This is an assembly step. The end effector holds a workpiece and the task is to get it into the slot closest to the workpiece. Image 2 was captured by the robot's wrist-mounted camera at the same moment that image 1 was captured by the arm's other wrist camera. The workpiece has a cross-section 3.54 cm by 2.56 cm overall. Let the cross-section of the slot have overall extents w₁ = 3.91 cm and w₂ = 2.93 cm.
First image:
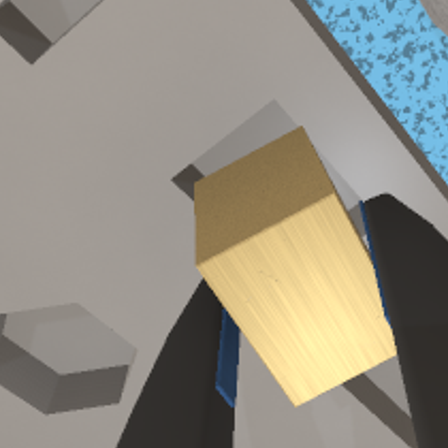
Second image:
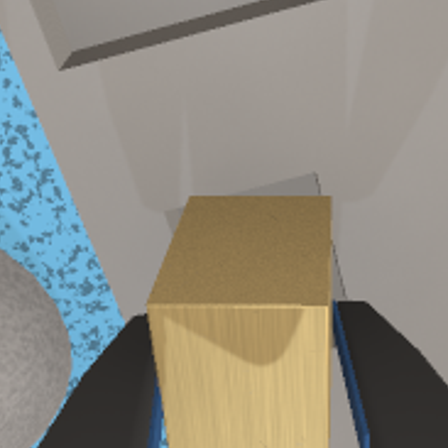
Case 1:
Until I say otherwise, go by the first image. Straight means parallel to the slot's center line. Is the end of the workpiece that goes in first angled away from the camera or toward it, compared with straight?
away
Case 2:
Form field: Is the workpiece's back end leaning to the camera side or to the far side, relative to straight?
The back end leans 5° to the camera side.
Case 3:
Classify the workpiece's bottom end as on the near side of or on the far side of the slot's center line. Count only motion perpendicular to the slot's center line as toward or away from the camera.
Far side
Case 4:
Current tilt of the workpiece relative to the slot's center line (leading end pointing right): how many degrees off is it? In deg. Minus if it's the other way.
-6
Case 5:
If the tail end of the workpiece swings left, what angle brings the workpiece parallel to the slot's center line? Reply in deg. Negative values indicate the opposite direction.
6
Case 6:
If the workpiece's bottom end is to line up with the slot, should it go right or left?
Left
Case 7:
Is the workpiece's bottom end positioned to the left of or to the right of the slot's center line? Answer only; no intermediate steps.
Right
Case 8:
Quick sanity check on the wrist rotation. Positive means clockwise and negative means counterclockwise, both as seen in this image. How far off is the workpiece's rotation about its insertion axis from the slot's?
12°
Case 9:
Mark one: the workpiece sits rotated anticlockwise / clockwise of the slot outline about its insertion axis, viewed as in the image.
clockwise
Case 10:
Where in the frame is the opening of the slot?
x=280, y=202
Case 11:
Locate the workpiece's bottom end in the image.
x=287, y=219
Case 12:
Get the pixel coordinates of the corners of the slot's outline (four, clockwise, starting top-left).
x=170, y=179, x=274, y=98, x=382, y=223, x=285, y=289
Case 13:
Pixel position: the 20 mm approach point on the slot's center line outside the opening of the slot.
x=281, y=250
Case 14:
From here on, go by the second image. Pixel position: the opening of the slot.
x=266, y=281
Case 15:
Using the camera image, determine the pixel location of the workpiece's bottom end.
x=265, y=280
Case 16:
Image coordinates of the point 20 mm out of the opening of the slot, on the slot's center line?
x=271, y=334
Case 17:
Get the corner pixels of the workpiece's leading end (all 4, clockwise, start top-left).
x=189, y=195, x=331, y=195, x=331, y=355, x=206, y=354
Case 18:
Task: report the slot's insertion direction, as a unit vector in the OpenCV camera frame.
[-0.09, -0.51, 0.86]
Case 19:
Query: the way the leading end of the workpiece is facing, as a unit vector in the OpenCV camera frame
[0.05, -0.54, 0.84]
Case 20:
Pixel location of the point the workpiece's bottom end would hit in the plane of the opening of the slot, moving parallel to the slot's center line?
x=263, y=269
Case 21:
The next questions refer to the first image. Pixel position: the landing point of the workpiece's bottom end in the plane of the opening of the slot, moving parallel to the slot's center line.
x=286, y=210
